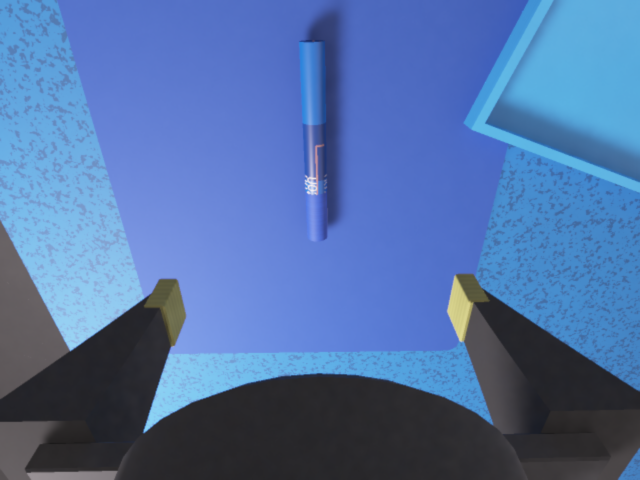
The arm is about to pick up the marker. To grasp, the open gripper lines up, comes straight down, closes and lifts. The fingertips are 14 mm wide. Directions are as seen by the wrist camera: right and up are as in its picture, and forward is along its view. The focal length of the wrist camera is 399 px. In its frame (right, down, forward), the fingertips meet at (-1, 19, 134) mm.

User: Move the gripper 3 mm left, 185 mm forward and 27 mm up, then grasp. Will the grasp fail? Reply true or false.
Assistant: false
